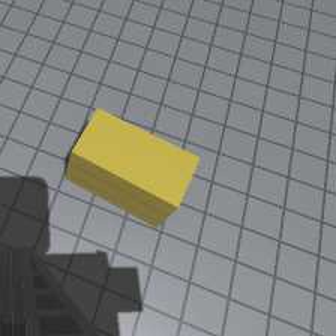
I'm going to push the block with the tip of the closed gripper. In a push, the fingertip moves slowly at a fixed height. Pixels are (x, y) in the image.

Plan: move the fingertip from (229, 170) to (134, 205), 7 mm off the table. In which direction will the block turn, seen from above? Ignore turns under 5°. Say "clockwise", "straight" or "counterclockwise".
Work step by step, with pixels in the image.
In the image, it goes mostly left.
The center of mass is at (127, 168). Projected to the push's height, it's at (122, 176).
The push's line passes below the center of mass.
Pushing left, below the center of mass, turns it clockwise.
Answer: clockwise
